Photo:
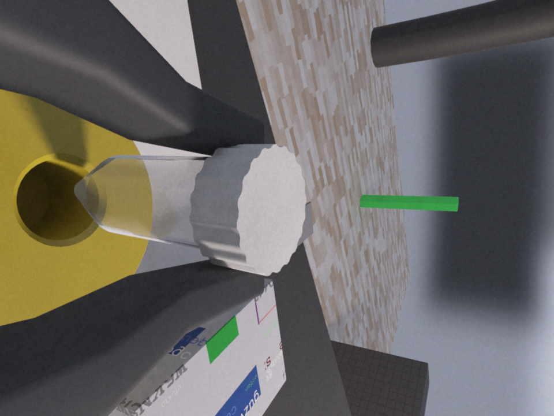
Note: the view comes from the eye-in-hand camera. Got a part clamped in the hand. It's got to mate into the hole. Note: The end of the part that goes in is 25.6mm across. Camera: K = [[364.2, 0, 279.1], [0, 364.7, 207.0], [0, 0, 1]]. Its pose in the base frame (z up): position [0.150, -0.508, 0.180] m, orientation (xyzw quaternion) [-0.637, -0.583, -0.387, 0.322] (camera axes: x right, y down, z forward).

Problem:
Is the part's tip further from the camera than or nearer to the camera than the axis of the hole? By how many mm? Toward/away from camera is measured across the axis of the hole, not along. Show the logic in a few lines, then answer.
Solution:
Tip at [82, 190], hole at [65, 200]
Gap along the axis ≈ 0.3 mm
Pushed straight in, it lands at [82, 190]
Its miss has a component of 16.8 px further from the camera
Scale that way ≈ 2.8 px/mm
Offset = 16.8 / 2.8 = 6.0 mm
Answer: 6.0 mm further
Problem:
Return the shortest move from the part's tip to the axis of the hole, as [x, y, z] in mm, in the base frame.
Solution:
[3.0, -6.4, 0.0]
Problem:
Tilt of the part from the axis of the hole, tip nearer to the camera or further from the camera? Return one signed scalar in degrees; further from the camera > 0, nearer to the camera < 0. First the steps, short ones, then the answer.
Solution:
If it were straight, the part would be seen about 32° from end-on
It's seen about 31° from end-on
Its tail end leans 32 - 31 = 1° nearer to the camera, so its tip points further from the camera
Answer: 1
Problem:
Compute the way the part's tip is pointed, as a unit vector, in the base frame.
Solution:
[-0.04, 0.02, -1.00]
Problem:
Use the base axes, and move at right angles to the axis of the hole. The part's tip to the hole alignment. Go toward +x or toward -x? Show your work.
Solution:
Move toward the bottom of the picture ≈ 3.8 mm, along [0.99, -0.12, 0.00]
Move further from the camera ≈ -6.0 mm, along [0.12, 0.99, 0.00]
x: 3.8 × 0.99 + -6.0 × 0.12 = 3.0 mm
Answer: +x
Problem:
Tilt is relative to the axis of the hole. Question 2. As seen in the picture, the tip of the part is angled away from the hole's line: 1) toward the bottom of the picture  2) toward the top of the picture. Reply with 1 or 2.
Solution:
2
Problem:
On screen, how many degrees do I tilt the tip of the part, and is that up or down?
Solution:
3°, down
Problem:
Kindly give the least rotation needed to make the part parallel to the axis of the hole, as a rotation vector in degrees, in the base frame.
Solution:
[-1, -2, 0]
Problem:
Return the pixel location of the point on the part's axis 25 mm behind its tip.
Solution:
[127, 194]
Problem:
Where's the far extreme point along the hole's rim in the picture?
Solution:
[102, 201]
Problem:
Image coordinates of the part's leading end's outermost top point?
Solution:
[83, 181]
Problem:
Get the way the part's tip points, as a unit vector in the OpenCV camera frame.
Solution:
[-0.86, -0.09, 0.51]
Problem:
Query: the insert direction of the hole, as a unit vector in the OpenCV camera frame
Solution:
[-0.87, -0.04, 0.49]
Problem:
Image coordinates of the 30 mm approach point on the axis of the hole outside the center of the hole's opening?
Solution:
[122, 203]
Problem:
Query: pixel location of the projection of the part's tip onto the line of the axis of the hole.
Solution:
[65, 200]
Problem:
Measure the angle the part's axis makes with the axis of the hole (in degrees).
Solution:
3
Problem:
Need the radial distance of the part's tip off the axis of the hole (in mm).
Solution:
7.1
